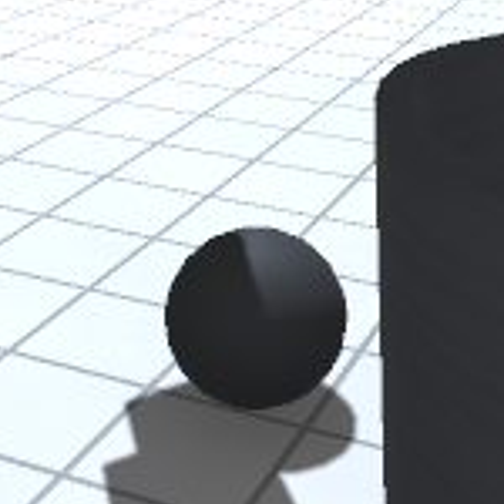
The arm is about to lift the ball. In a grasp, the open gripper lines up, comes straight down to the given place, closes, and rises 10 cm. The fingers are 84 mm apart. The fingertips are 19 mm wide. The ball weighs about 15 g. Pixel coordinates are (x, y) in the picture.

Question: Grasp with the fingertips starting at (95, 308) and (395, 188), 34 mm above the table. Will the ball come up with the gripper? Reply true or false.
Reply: false
